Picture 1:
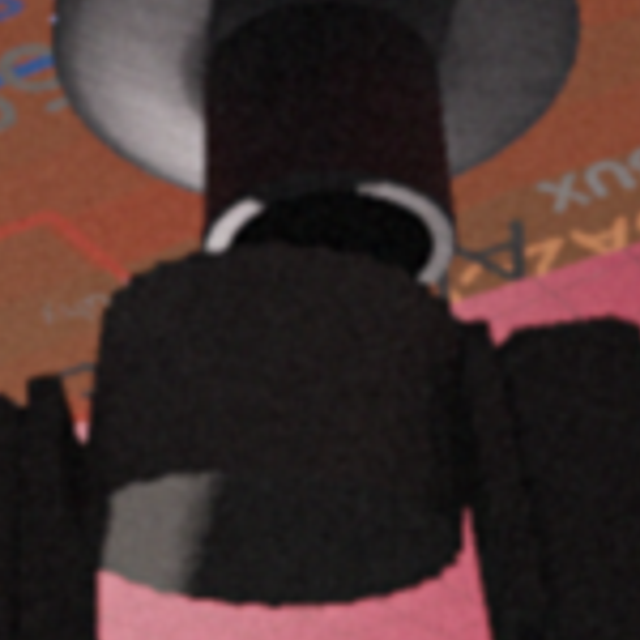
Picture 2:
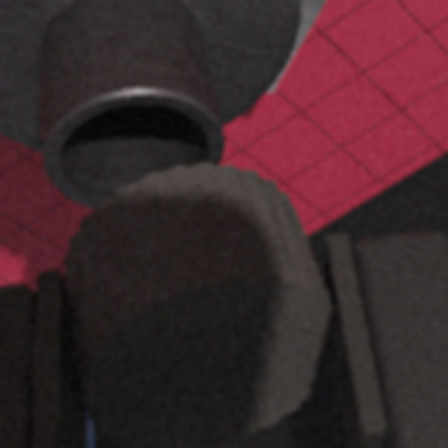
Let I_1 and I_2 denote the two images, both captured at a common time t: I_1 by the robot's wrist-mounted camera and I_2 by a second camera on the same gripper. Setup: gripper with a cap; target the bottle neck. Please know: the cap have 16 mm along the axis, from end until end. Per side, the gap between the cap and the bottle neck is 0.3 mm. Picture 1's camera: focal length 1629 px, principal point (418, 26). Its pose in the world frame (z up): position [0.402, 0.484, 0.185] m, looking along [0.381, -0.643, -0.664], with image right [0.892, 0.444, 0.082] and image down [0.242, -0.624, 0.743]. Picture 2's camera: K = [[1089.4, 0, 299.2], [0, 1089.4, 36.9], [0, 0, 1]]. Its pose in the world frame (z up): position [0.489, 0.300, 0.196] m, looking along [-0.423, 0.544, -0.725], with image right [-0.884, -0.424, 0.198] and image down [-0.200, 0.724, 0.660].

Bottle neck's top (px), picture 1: (330, 252)
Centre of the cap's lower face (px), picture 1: (282, 333)
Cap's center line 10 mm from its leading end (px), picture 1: (274, 463)
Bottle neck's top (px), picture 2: (136, 156)
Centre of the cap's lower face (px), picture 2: (184, 252)
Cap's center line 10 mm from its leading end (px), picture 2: (203, 323)
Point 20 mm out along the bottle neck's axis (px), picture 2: (153, 303)
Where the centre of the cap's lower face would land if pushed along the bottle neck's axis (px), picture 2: (173, 181)
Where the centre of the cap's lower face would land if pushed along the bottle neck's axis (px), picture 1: (279, 217)
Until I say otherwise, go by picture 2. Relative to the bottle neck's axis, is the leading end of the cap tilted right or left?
Left
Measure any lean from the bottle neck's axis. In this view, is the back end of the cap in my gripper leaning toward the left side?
No
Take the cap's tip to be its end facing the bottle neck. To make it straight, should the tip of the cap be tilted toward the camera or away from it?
The tip should be tilted 4° toward the camera.
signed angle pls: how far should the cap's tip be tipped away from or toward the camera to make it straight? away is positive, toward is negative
-4°
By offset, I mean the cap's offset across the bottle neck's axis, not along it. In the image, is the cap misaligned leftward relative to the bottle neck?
No
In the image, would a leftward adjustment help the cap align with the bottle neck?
Yes
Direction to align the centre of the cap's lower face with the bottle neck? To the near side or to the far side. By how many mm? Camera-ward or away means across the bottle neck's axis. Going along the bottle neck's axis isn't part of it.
5.3 mm to the near side
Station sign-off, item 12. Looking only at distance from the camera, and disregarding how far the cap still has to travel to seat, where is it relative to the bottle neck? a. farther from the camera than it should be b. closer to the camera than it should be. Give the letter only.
a
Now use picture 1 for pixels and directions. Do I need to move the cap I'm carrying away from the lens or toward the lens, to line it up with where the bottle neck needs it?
I need to move it away from the lens.
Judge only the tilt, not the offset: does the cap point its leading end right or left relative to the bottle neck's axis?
Right
